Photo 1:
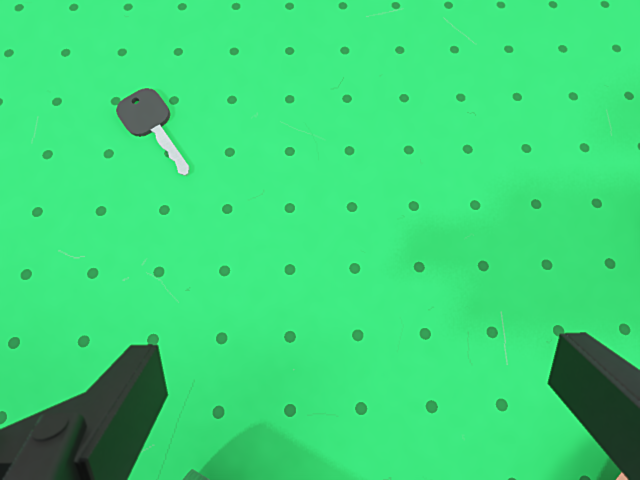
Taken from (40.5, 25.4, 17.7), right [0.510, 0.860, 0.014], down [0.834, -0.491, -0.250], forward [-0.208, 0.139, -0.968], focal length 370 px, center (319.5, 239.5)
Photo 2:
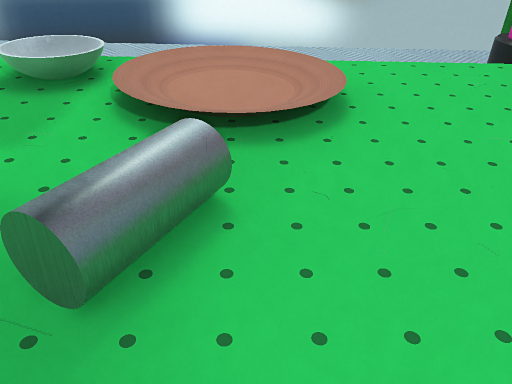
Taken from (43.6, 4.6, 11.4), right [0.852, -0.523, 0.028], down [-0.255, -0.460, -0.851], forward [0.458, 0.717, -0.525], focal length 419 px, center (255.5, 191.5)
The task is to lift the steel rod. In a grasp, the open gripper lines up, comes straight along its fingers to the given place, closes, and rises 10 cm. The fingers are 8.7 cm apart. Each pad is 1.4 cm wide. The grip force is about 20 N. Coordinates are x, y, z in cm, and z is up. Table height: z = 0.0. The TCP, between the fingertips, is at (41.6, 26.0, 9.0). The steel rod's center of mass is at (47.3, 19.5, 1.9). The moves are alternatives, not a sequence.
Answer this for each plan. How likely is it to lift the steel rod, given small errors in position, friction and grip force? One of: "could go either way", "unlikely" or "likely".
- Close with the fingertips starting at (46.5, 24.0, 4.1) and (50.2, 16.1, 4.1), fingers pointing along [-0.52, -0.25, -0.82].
unlikely
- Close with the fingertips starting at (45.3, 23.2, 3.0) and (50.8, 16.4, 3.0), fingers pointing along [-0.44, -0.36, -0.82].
could go either way
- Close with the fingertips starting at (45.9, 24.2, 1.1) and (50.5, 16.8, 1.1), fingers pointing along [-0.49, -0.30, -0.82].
likely
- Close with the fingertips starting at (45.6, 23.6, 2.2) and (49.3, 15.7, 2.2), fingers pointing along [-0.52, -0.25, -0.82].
likely
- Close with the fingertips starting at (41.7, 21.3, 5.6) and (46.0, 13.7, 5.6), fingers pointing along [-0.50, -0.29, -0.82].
unlikely
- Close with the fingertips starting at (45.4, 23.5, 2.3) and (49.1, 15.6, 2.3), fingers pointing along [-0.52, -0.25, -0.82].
likely
